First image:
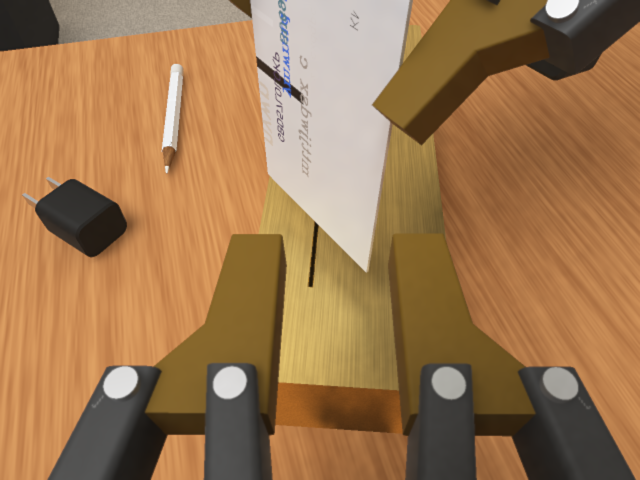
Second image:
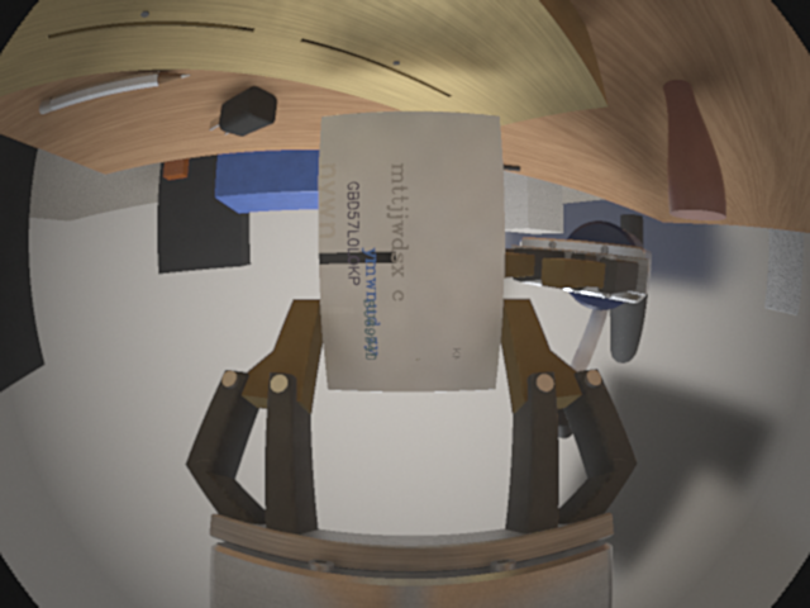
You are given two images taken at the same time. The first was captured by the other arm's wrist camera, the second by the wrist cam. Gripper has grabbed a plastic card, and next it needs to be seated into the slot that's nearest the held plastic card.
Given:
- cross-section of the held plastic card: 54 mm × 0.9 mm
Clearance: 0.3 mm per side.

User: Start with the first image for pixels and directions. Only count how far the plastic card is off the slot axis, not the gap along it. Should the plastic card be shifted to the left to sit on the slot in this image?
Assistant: No
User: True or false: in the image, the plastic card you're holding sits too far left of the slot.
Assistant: True
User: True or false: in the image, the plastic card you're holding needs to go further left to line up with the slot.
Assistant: False
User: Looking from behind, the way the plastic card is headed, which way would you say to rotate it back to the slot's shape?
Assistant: Clockwise.
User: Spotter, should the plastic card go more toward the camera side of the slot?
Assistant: No
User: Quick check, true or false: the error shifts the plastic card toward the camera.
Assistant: True
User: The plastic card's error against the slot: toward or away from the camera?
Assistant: Toward
